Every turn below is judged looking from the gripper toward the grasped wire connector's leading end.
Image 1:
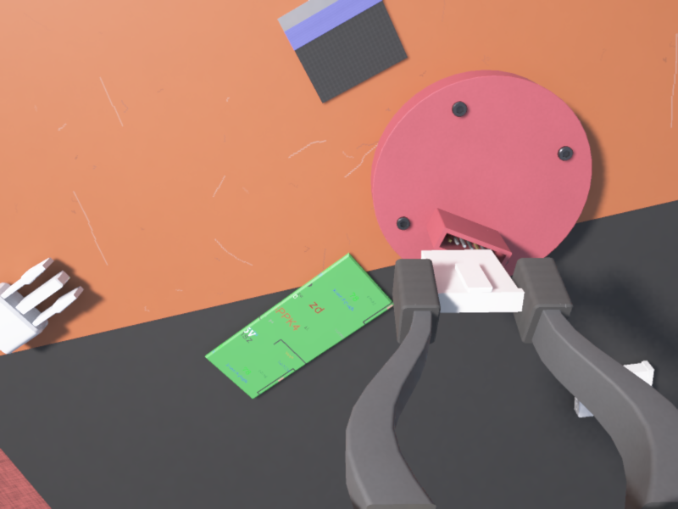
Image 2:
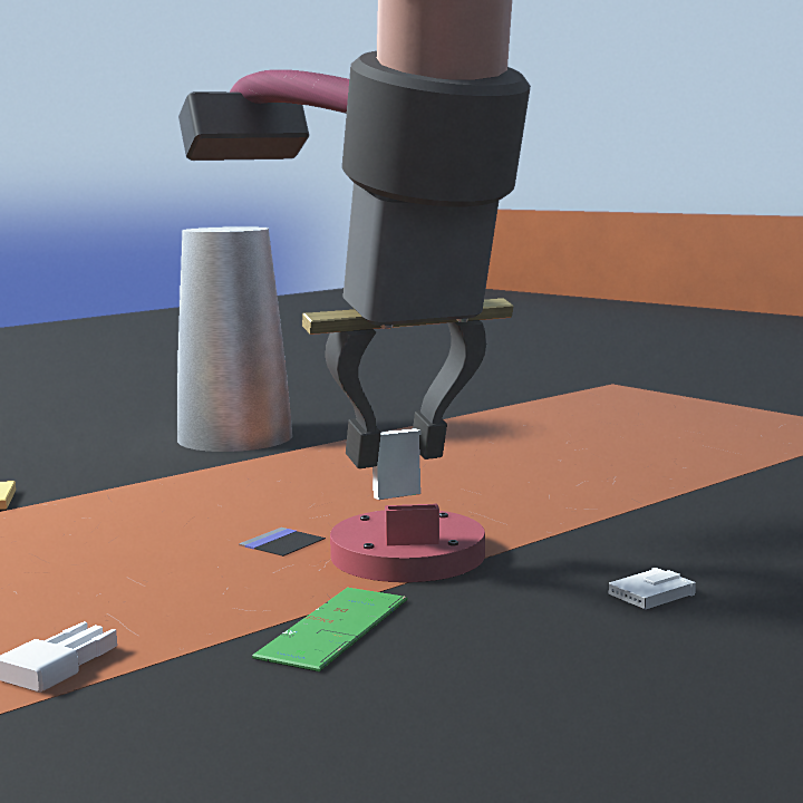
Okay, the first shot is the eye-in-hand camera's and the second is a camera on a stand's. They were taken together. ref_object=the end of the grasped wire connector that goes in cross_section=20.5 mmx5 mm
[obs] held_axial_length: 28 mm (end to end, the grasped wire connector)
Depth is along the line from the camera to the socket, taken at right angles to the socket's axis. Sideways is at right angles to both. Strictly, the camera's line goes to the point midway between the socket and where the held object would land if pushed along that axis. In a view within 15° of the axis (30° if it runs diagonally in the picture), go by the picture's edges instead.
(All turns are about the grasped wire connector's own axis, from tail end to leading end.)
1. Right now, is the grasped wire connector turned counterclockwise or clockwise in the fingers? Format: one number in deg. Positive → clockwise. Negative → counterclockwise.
0.0
